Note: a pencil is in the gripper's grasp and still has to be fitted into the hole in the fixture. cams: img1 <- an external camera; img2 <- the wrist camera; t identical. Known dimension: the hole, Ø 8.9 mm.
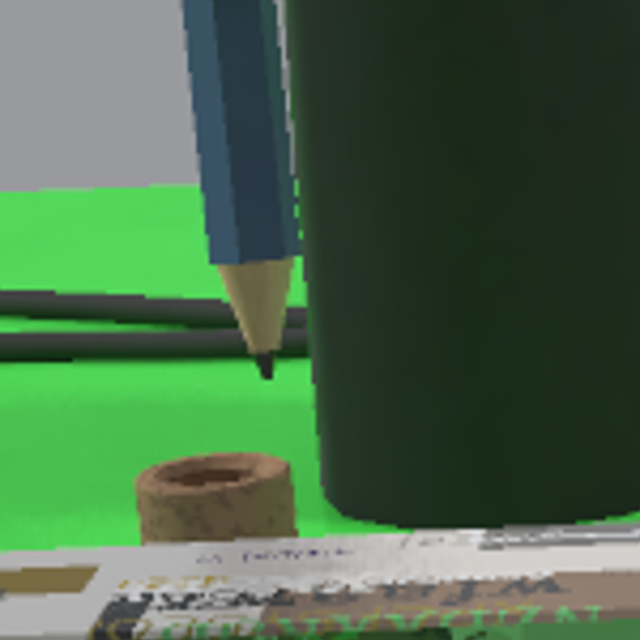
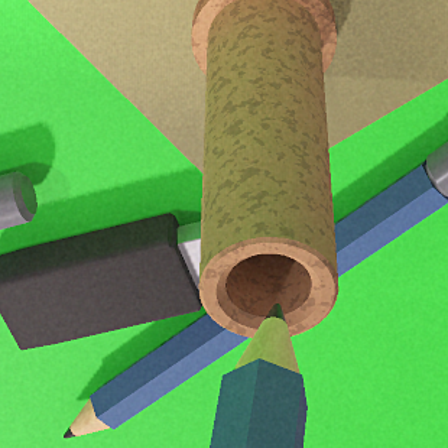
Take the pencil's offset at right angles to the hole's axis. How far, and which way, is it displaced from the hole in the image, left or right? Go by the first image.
6 mm right
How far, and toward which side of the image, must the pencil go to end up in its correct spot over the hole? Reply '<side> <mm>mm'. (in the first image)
left 6mm
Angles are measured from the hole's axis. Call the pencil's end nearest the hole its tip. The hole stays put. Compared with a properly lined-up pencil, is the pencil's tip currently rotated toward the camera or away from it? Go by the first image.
The tip is rotated 7° toward the camera.
